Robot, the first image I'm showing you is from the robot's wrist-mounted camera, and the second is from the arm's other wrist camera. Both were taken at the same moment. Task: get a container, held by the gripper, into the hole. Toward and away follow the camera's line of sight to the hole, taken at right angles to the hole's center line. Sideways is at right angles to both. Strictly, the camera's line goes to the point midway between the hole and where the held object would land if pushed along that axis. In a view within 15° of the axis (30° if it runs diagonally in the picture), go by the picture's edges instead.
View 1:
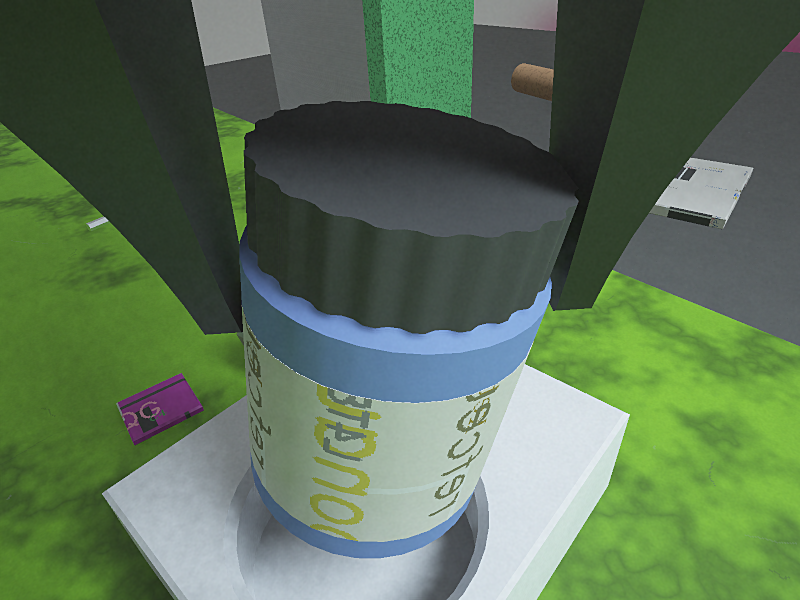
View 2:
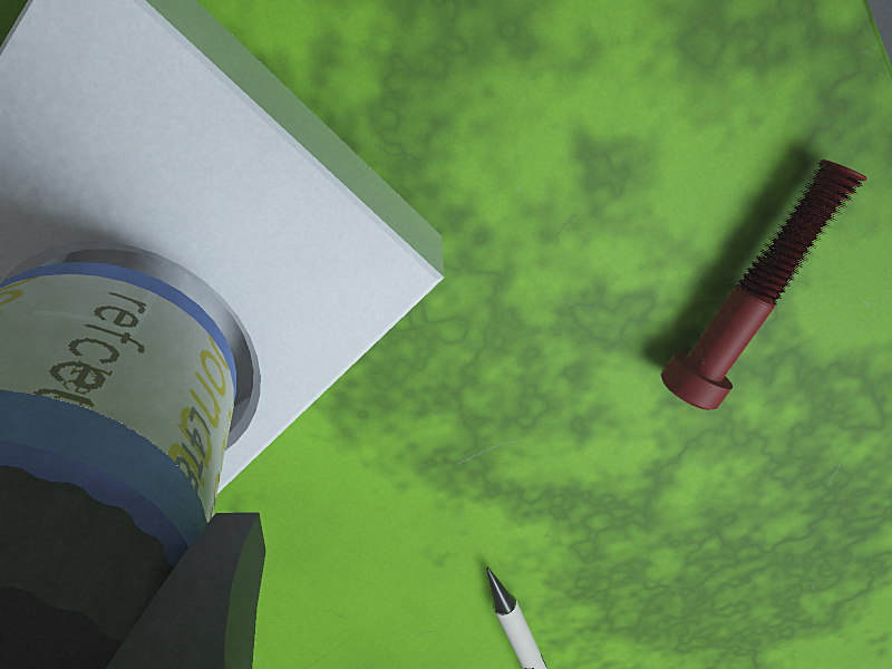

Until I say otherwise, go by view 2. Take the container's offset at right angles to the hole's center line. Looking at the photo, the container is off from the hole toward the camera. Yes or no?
Yes
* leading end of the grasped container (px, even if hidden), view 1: [366, 452]
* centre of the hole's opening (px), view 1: [357, 505]
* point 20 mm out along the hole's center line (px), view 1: [345, 439]
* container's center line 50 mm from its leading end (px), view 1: [402, 229]
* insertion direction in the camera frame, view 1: [0.05, 0.81, 0.58]
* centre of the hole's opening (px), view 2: [127, 368]
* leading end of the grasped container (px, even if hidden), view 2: [109, 372]
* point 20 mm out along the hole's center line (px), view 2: [70, 427]
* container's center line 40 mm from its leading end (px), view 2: [10, 547]
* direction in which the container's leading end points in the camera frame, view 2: [-0.21, -0.46, 0.86]
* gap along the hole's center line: 10.0 mm
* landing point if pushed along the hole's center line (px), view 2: [135, 346]
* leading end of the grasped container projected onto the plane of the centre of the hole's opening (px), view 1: [370, 482]

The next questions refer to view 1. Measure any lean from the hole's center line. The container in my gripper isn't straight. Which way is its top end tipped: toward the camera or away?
Toward the camera.

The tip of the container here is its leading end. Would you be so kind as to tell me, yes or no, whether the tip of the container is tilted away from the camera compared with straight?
Yes

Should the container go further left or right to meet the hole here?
left

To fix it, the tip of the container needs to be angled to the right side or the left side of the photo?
It needs to be angled to the right side.
